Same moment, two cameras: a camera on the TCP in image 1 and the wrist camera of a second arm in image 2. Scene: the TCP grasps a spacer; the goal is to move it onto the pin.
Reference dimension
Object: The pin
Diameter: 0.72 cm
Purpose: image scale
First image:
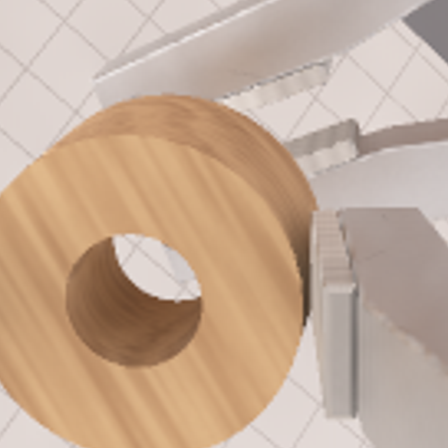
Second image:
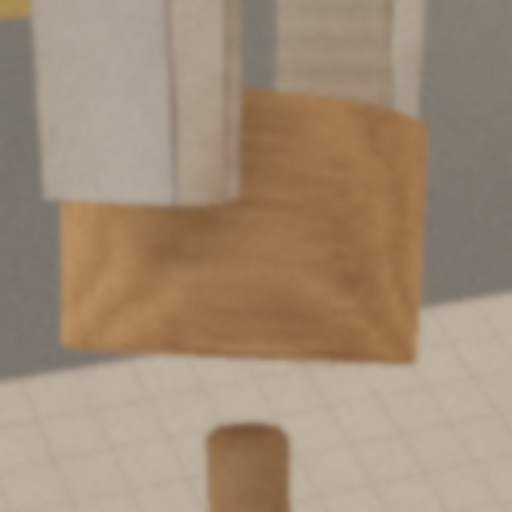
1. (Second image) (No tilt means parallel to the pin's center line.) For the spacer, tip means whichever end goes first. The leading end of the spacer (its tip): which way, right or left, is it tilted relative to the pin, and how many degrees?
Left, 3°
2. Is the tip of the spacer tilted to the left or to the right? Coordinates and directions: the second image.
The tip is tilted to the left.
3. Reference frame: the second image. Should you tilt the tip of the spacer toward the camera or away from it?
away
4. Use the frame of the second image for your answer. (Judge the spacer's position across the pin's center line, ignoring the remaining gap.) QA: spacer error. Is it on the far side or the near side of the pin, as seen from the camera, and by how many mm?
Far side, 1 mm
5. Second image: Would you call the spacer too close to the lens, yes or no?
No
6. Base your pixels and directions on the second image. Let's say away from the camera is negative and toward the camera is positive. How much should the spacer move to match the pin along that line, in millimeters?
+1 mm
